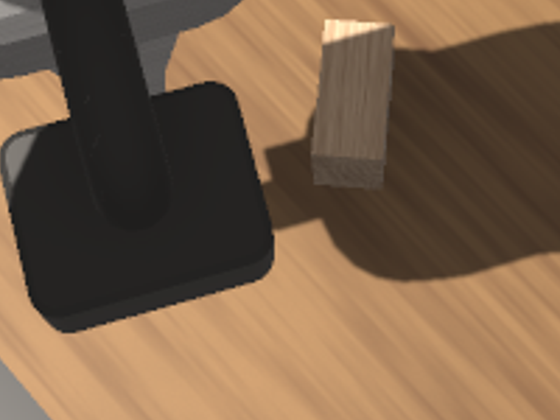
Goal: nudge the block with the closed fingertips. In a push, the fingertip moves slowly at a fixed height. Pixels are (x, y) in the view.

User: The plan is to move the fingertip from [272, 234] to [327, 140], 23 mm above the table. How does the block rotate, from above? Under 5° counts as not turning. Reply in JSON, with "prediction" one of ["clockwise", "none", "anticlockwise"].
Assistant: {"prediction": "none"}
